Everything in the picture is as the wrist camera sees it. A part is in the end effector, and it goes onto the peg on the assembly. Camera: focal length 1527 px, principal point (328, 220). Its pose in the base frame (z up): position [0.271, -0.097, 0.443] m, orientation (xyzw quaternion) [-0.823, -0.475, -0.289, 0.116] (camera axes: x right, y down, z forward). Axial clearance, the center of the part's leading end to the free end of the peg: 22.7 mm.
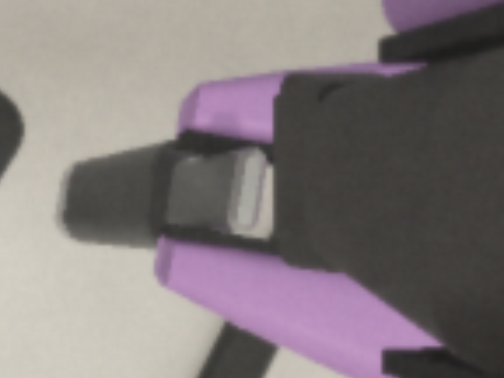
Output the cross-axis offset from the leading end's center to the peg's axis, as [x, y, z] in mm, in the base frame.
[1.5, -1.4, 0.0]
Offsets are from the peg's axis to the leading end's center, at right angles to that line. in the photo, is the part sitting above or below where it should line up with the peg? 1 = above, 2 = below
1
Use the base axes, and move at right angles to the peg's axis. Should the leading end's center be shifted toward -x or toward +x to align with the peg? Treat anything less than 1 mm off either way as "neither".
+x
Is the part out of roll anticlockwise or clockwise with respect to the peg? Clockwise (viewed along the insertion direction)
anticlockwise
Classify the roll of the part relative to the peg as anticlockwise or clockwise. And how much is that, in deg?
anticlockwise, 10°
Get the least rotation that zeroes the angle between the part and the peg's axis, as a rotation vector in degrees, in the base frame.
[-8, 1, -2]
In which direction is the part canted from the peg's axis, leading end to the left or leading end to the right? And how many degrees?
right, 8°
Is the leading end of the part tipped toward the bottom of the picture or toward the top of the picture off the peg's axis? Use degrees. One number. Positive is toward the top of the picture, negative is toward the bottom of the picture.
4
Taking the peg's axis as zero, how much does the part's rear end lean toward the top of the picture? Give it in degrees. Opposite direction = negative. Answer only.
-4
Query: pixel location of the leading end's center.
(313, 165)
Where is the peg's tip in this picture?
(249, 190)
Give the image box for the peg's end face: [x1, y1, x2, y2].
[237, 155, 260, 224]
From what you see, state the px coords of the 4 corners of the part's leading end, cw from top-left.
(273, 93), (354, 93), (353, 237), (273, 238)
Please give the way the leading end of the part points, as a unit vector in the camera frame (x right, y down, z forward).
[-0.17, -0.07, 0.98]
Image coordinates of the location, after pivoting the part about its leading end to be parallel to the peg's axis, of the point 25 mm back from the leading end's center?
(404, 155)
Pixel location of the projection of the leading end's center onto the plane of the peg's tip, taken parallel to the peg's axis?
(253, 172)
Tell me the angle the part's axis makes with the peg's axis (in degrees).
9°
